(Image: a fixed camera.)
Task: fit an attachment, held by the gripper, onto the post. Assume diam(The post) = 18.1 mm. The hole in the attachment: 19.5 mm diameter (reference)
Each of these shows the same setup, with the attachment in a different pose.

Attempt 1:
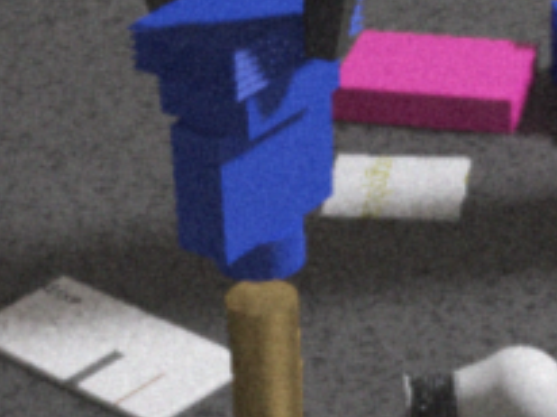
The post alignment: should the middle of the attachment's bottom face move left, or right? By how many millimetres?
0 mm
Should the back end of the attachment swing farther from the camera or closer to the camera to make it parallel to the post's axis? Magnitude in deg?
0°
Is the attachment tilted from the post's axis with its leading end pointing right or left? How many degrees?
0°
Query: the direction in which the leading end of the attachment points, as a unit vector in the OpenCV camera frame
[0.08, 0.84, 0.54]
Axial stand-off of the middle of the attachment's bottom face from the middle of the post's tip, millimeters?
11 mm

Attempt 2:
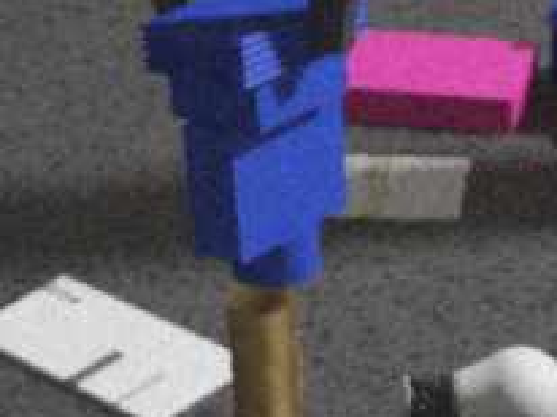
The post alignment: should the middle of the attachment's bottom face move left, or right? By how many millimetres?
4 mm left
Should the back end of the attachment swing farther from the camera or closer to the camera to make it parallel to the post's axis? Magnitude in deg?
7° closer
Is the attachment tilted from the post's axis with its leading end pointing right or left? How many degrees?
2° right
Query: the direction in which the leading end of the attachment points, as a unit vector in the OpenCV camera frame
[0.11, 0.89, 0.44]
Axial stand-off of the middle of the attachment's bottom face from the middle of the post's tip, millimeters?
6 mm

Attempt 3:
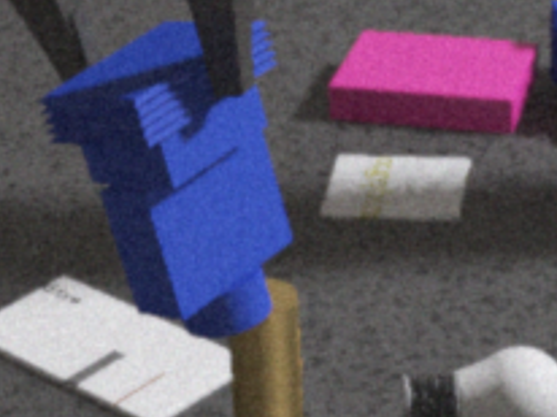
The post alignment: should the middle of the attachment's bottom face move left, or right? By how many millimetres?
8 mm right
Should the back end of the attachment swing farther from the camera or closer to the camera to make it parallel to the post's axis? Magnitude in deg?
7° closer
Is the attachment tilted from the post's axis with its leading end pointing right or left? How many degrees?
12° right
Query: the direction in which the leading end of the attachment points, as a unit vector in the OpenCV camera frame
[0.28, 0.86, 0.42]
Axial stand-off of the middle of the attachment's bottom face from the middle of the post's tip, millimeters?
3 mm

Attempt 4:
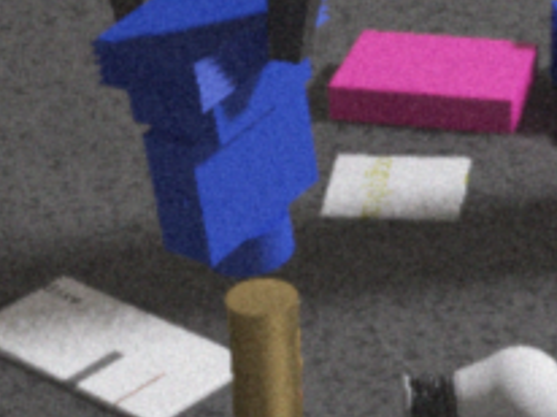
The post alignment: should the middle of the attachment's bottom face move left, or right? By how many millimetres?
2 mm right
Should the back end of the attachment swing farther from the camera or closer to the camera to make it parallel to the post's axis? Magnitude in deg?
4° farther
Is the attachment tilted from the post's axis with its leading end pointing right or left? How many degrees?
6° right
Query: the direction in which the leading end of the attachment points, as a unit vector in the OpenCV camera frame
[0.18, 0.79, 0.59]
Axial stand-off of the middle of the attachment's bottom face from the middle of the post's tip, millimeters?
12 mm

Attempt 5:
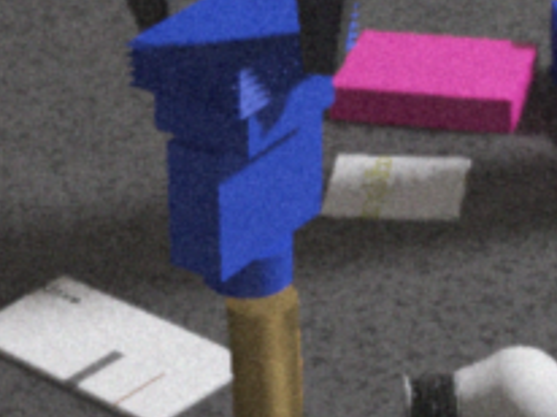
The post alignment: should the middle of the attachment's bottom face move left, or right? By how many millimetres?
3 mm right
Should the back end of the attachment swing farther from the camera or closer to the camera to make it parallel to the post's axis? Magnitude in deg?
0°
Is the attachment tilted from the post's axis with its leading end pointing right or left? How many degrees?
2° left
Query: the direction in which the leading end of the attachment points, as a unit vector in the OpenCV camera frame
[0.05, 0.83, 0.55]
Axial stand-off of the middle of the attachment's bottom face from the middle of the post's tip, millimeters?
9 mm

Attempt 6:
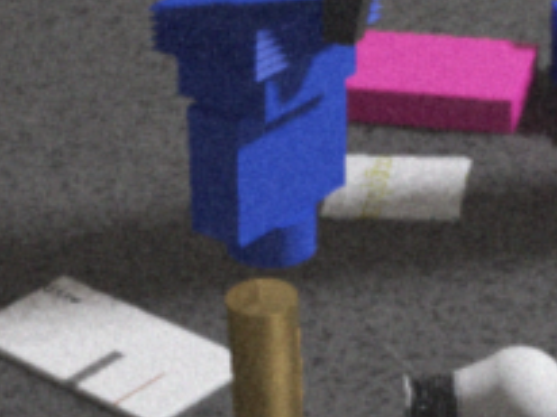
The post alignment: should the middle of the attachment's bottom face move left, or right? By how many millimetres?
3 mm left
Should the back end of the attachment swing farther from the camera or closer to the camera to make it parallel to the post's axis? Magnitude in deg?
1° closer
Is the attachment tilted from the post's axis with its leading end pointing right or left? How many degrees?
2° left
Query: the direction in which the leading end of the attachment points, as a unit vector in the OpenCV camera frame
[0.06, 0.85, 0.52]
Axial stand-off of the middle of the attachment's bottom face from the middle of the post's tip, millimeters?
11 mm

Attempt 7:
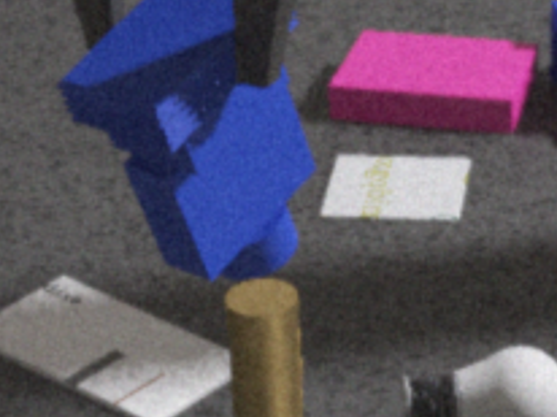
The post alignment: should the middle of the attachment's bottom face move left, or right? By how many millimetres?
1 mm right
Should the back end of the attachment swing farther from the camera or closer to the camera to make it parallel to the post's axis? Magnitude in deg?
12° farther
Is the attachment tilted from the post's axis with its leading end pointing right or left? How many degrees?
14° right
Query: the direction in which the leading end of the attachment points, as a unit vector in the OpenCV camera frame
[0.32, 0.67, 0.67]
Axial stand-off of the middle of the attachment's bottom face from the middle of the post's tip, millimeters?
15 mm

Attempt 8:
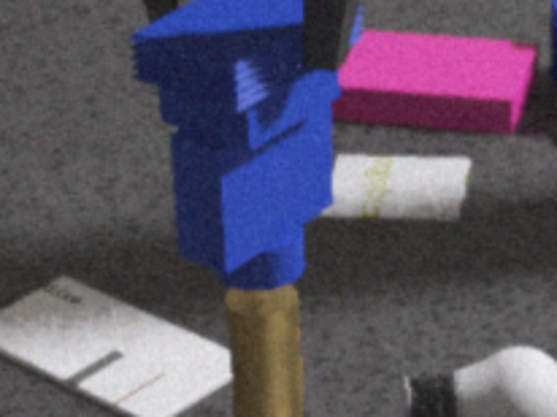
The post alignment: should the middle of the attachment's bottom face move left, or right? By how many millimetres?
0 mm
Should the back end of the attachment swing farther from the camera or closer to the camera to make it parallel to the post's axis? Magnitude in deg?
0°
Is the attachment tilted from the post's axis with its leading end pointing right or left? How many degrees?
0°
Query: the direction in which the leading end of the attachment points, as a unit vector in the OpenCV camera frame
[0.08, 0.83, 0.54]
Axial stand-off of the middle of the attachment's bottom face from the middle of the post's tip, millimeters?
8 mm
